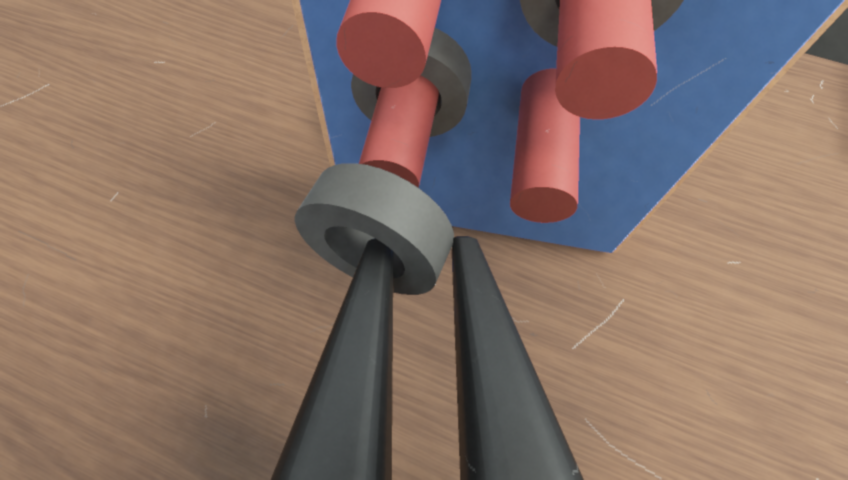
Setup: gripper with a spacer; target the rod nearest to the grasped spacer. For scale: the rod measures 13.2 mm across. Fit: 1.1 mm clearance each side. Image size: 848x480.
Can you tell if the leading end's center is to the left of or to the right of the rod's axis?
right
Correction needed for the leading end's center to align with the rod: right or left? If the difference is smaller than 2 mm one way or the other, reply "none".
none
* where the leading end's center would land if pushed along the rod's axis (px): (397, 163)
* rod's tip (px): (387, 180)
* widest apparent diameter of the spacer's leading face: 149 px
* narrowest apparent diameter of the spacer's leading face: 71 px
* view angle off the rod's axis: 56°
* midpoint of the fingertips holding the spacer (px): (422, 244)
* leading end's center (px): (385, 214)
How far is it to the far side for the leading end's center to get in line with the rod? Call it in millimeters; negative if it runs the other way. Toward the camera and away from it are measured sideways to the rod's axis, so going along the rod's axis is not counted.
6
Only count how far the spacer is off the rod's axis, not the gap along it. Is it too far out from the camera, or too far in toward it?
Too far in toward the camera, 6 mm.
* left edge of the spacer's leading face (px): (319, 183)
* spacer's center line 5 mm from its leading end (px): (373, 236)
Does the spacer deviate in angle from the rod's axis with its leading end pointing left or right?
right
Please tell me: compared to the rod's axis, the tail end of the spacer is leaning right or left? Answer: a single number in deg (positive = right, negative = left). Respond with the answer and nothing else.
-13
